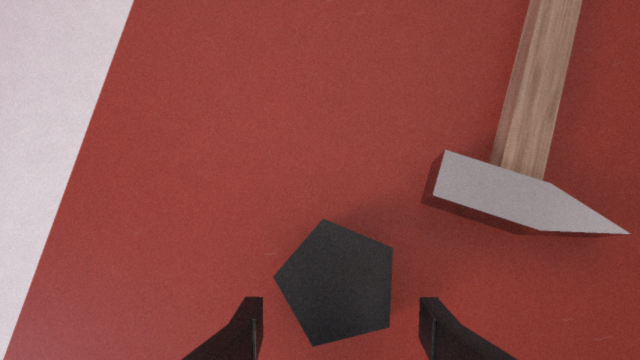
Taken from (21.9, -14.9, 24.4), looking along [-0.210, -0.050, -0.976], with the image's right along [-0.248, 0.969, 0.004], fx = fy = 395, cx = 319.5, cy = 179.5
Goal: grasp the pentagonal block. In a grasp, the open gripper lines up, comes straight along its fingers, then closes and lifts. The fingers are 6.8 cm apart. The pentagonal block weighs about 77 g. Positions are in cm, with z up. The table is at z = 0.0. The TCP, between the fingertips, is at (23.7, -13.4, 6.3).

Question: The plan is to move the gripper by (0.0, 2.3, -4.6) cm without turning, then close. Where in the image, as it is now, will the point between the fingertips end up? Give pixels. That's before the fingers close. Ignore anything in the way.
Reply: (378, 317)

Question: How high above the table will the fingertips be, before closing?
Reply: 1.6 cm

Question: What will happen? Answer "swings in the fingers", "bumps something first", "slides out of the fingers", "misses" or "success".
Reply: bumps something first

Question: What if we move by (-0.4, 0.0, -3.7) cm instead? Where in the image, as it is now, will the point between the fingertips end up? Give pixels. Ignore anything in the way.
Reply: (338, 301)

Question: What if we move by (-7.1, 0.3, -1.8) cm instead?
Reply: (377, 174)

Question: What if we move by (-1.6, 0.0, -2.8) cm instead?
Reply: (345, 279)

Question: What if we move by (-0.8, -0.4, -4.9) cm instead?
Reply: (332, 290)

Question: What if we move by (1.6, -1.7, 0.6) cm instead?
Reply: (293, 346)

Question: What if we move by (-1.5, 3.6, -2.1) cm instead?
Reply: (417, 299)
